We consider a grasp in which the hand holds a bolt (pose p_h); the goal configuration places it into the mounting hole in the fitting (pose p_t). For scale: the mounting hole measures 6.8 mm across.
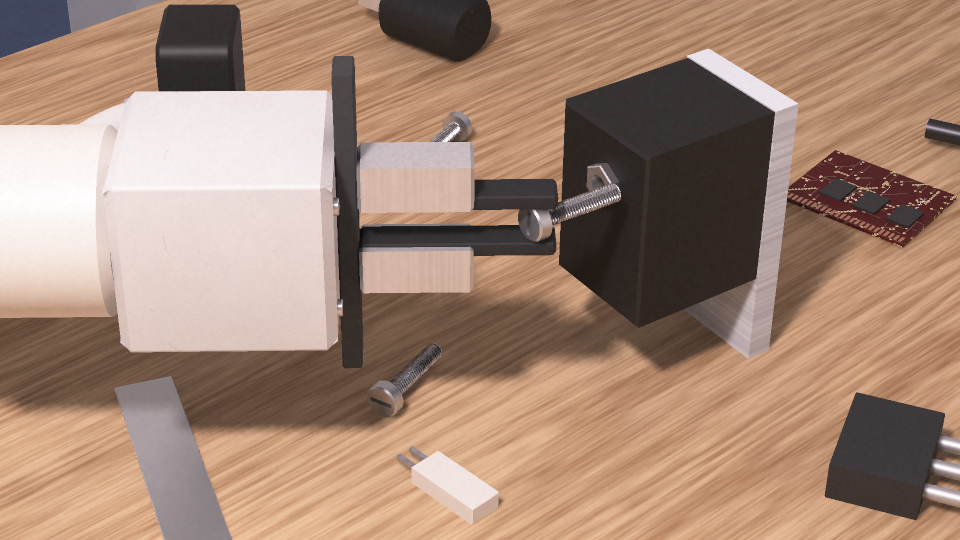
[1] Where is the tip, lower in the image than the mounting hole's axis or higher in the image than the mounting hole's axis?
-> Lower
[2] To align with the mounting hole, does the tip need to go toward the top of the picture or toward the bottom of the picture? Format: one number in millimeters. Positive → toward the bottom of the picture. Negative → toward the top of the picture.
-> -3.6
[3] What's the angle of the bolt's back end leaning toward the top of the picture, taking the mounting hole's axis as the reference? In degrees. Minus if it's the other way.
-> 0
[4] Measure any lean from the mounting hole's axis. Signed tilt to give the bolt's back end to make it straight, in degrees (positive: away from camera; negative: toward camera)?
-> +3°
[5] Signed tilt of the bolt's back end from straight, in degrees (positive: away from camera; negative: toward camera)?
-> -3°
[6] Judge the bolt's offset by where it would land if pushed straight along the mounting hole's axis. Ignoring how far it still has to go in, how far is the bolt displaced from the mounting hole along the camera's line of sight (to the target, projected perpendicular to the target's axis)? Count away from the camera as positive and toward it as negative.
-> -12.3 mm
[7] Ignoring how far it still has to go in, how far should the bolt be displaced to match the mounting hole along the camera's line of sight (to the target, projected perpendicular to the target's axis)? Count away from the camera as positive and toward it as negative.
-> +12.3 mm
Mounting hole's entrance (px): [598, 185]
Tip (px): [615, 192]
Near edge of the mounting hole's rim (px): [604, 183]
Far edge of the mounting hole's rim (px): [592, 187]
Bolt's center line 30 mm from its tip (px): [534, 221]
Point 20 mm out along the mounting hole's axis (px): [544, 205]
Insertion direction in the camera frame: [0.83, -0.31, 0.47]
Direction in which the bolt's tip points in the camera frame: [0.81, -0.30, 0.51]
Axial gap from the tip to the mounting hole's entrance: 3.1 mm
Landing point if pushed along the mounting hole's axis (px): [623, 189]
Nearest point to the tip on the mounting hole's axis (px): [590, 188]
